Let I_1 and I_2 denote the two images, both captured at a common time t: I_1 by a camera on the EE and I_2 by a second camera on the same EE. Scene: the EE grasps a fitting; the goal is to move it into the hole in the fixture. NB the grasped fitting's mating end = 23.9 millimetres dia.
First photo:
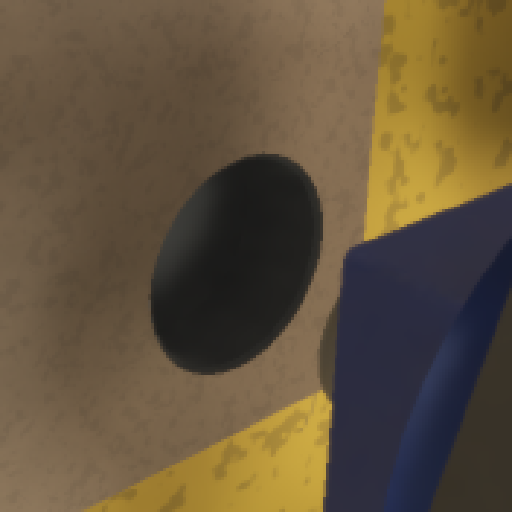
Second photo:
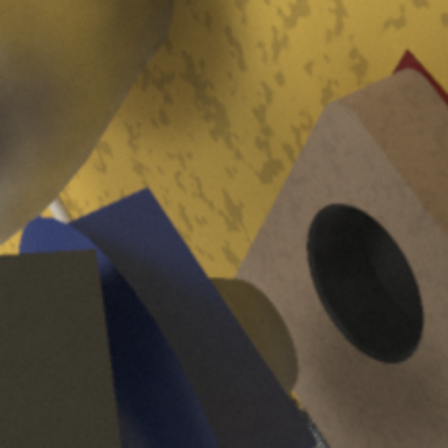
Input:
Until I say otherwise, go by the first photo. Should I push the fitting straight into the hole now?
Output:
Yes. It's lined up and straight, so push it straight in.
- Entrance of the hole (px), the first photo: [242, 266]
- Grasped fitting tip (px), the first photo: [377, 329]
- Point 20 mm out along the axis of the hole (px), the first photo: [381, 333]
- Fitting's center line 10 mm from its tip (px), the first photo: [451, 364]
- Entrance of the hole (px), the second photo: [361, 285]
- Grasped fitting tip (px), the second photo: [258, 336]
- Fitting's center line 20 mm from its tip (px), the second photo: [144, 395]
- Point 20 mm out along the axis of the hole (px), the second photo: [255, 339]
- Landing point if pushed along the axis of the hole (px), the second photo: [360, 284]
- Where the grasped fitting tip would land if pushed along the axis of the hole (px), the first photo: [243, 265]
